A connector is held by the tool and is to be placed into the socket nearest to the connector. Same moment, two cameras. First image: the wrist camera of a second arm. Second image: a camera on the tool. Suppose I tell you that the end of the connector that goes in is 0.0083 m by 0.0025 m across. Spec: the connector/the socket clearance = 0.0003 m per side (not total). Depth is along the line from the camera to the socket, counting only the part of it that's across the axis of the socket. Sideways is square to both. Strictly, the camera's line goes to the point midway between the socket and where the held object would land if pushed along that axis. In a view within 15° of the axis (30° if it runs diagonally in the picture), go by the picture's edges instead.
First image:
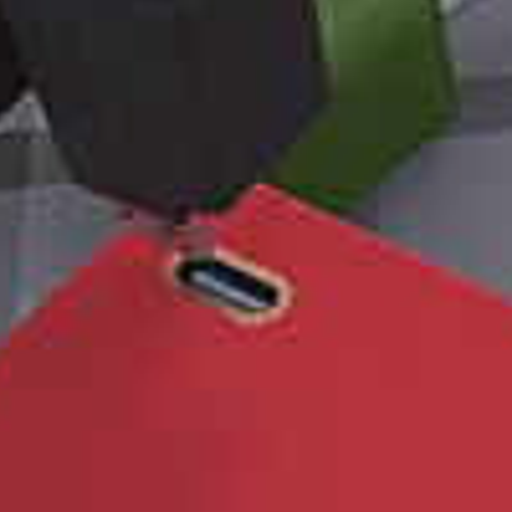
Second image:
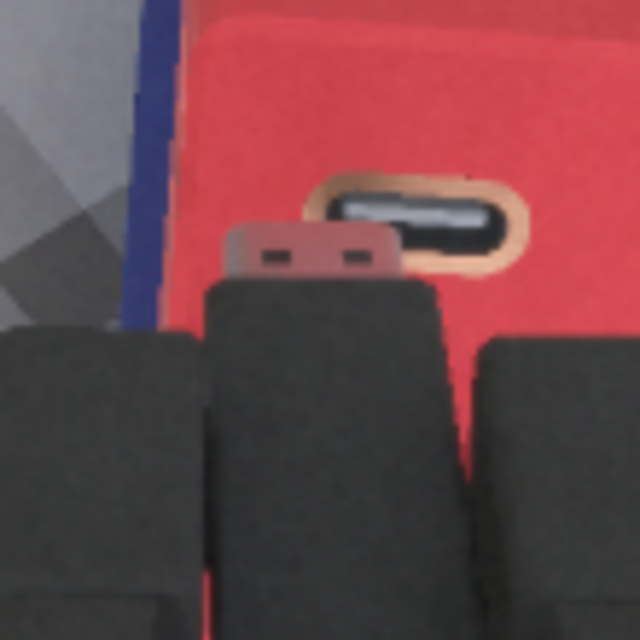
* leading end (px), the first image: (168, 235)
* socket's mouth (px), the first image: (227, 284)
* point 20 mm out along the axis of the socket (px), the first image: (179, 104)
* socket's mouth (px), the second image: (416, 223)
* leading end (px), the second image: (312, 242)
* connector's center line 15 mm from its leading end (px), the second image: (328, 431)
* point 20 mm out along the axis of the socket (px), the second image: (445, 443)
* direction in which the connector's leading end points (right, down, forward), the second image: [-0.03, -0.58, 0.82]
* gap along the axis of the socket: 3 mm
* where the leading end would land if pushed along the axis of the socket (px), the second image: (310, 215)
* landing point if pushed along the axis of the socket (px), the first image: (174, 258)
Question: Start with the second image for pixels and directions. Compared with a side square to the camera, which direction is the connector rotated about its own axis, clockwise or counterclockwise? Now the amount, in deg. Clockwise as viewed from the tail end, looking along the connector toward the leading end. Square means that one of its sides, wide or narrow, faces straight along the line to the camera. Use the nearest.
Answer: clockwise, 6 degrees
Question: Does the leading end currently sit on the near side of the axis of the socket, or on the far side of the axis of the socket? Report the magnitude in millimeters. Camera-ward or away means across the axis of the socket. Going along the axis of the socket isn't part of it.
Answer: near side, 1 mm
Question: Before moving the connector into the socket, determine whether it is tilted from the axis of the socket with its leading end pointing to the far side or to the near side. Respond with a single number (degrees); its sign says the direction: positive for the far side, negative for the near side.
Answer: -5
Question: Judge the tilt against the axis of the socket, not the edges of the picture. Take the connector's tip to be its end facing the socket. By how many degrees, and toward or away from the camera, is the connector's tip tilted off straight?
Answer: 5 degrees, toward the camera.
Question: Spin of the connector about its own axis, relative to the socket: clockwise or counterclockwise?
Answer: counterclockwise
